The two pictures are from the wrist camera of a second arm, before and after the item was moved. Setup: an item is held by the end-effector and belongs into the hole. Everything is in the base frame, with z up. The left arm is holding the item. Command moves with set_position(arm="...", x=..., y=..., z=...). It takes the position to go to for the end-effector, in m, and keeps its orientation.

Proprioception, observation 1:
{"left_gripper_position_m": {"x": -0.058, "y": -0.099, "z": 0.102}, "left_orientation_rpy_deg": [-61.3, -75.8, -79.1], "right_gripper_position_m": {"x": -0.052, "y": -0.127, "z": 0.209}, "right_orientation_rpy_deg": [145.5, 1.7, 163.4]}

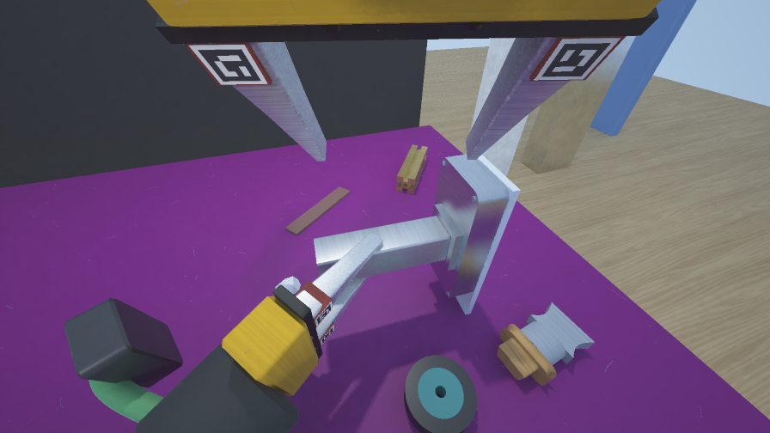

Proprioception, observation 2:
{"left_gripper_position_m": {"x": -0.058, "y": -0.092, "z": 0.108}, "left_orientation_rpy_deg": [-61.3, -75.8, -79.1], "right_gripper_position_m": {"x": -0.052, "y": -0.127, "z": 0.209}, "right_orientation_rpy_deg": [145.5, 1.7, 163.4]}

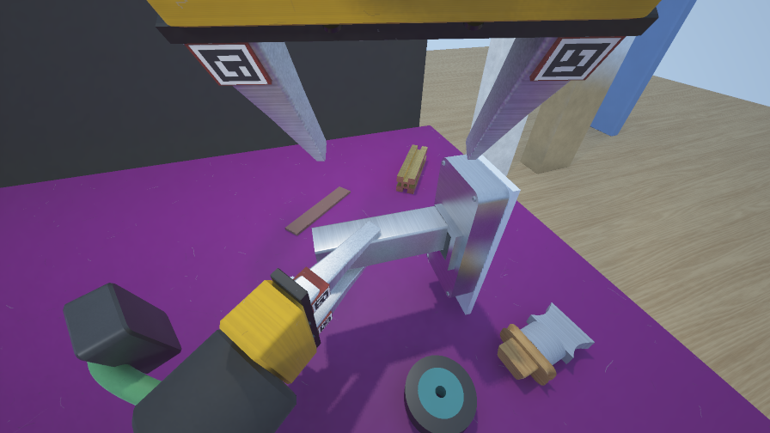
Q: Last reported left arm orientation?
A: [-61.3, -75.8, -79.1]
